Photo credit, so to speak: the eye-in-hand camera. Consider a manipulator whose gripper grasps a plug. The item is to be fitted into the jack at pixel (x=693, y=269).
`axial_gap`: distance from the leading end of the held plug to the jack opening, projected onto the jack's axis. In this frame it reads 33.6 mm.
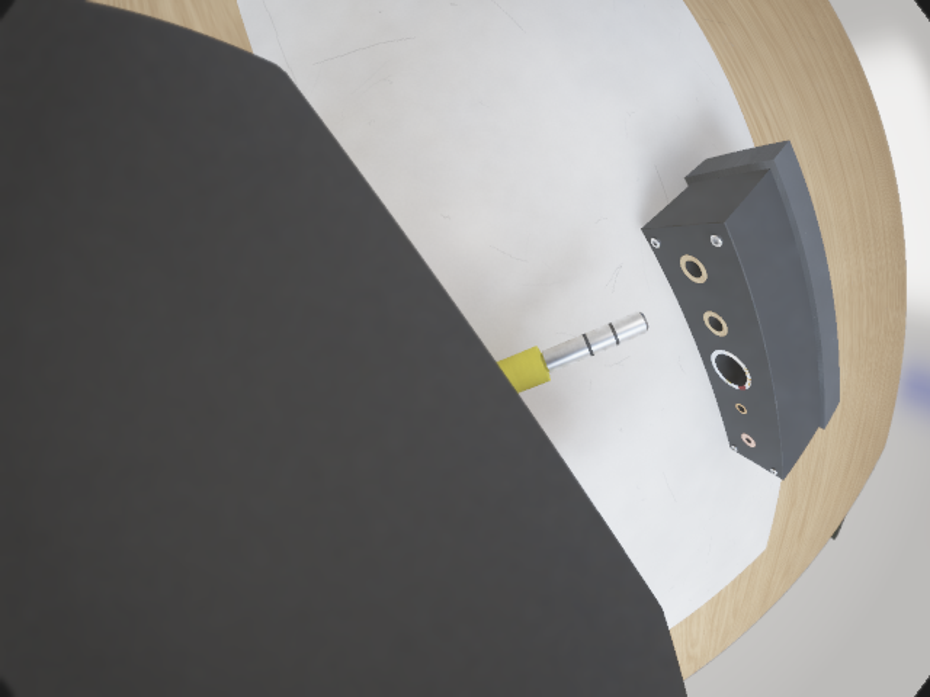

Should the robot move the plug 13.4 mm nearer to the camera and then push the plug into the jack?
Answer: No. That move goes the wrong way. Tilt the plug's back end 20° toward the bottom of the picture and 13° nearer to the camera, pivoting on its leading end. Shift the plug 13.4 mm further from the camera. Then slide it straight in.
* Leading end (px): (645, 320)
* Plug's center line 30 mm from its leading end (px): (543, 363)
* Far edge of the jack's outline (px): (689, 273)
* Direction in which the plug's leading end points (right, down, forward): [0.88, -0.38, -0.29]
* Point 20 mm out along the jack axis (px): (658, 305)
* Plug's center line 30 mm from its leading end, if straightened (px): (564, 396)
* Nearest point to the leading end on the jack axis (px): (631, 332)
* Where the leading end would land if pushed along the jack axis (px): (710, 251)
